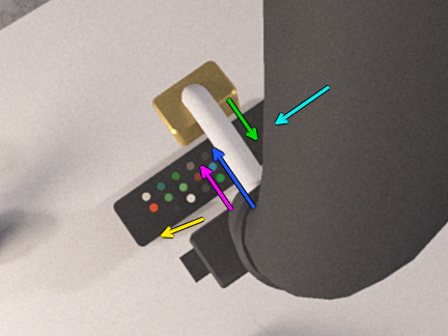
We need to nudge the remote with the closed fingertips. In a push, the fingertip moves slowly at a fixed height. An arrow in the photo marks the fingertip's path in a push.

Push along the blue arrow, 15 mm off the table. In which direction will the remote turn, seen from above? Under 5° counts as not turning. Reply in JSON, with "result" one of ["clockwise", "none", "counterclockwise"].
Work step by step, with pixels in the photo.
The push goes from (253, 206) to (214, 150).
In the photo, it goes mostly up.
The center of mass is at (209, 169).
The push's line passes right of the center of mass.
Pushing up, right of the center of mass, turns it counterclockwise.
Answer: {"result": "counterclockwise"}
